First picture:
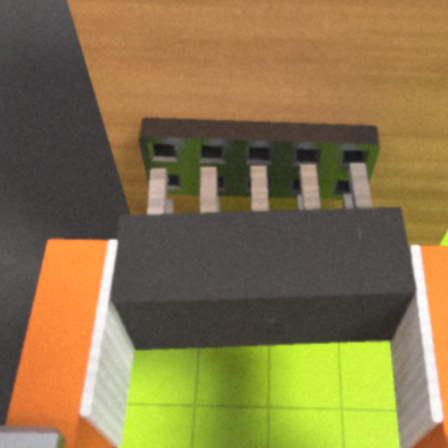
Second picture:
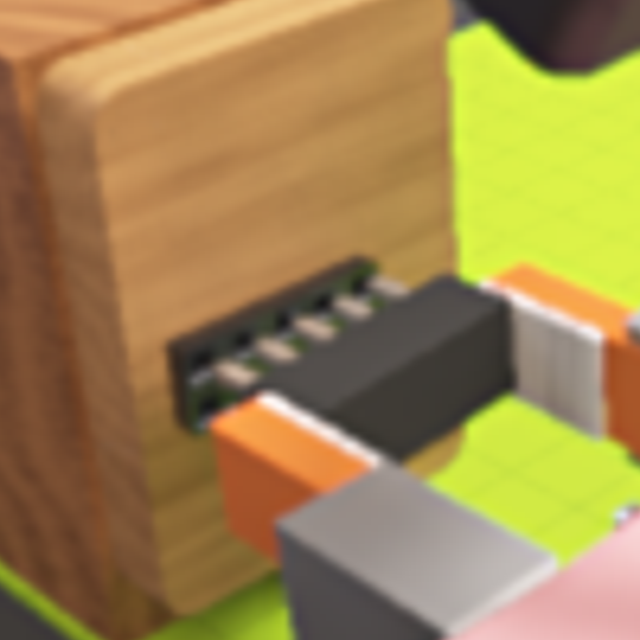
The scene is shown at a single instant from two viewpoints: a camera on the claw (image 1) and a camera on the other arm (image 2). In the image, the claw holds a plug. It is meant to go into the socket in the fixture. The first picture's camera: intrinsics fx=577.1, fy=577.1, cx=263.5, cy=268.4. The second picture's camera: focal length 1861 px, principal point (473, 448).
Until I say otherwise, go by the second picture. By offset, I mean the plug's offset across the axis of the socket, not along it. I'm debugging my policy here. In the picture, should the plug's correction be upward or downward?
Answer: Downward

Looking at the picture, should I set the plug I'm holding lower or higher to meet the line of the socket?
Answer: lower

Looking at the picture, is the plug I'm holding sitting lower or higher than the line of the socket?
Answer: higher

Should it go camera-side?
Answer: No.

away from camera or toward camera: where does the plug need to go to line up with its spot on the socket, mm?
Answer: away from camera, 0.7 mm

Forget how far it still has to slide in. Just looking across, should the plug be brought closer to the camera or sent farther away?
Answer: farther away

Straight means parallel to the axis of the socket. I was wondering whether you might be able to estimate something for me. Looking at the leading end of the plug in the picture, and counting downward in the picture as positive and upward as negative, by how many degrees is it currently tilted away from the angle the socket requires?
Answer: +3°

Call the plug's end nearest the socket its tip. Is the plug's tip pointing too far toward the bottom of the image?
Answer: Yes

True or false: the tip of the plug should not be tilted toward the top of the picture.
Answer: False
